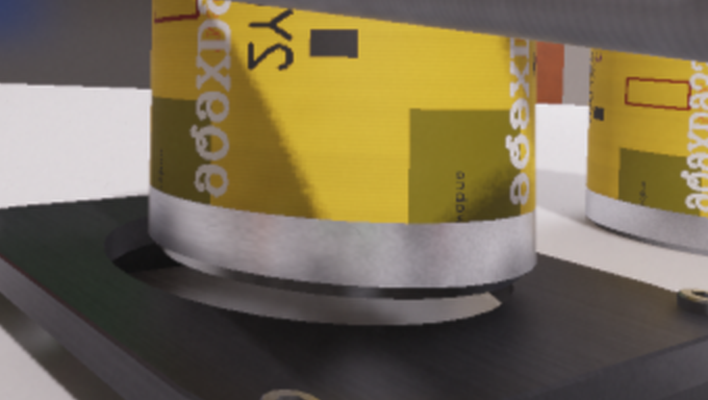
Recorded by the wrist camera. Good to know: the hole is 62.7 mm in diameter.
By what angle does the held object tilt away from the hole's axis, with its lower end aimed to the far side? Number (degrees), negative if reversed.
-3
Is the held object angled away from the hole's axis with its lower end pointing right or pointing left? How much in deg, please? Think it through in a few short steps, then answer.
Lower end at [329, 249]
30 mm back along its center line: [331, 59]
If it were straight, that would be at [336, 59]
The difference has a component of 4.8 px left
At about 6.57 px/mm, that's 4.8 / 6.57 = 0.7 mm
Its tail end leans asin(0.7 / 30) = 1° that way, so its lower end points right
=> right, 1 degree
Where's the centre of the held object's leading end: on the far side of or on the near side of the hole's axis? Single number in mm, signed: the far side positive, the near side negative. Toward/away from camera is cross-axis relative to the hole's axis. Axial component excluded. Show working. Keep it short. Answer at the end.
Lower end at [329, 249], hole at [296, 252]
Gap along the axis ≈ 1.5 mm
Pushed straight in, it lands at [329, 259]
Its miss has a component of 3.6 px to the near side
Scale that way ≈ 1.69 px/mm
Offset = 3.6 / 1.69 = 2.1 mm
=> -2.1
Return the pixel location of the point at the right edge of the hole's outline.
[507, 274]
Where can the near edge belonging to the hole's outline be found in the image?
[288, 319]
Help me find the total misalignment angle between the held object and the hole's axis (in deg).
3 degrees
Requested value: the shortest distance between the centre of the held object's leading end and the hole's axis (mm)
5.6 mm
